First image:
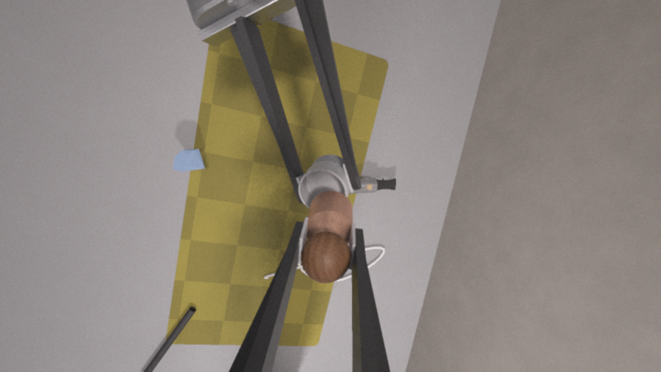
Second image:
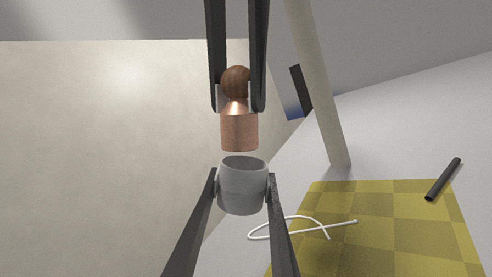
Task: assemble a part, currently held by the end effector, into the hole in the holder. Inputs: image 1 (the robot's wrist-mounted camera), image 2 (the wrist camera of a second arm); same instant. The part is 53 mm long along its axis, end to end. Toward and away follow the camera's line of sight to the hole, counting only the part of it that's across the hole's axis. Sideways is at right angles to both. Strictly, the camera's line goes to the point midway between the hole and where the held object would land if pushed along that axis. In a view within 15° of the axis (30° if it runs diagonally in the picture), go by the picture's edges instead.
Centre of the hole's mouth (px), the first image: (322, 192)
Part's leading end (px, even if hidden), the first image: (331, 209)
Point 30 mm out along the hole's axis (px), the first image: (308, 218)
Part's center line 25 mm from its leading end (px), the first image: (328, 234)
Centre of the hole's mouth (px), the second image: (244, 162)
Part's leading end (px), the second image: (239, 148)
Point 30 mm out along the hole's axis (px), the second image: (249, 114)
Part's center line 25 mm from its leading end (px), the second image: (238, 110)
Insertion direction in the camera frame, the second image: [-0.11, 0.97, 0.21]
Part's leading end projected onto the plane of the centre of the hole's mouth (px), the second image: (238, 157)
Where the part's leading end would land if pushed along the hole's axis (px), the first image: (333, 204)
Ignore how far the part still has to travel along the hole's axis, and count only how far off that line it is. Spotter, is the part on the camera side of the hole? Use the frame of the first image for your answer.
No
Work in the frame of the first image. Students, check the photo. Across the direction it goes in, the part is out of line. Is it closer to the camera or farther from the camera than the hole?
Farther
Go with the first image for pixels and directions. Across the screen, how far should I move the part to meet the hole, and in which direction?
9 mm to the left
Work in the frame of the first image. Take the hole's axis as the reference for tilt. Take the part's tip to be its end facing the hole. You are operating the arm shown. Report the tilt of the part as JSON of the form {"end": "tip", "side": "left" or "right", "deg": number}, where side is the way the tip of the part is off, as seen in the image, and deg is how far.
{"end": "tip", "side": "left", "deg": 8}
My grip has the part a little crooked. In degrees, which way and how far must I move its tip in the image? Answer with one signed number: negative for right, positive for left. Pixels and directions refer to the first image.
-8°
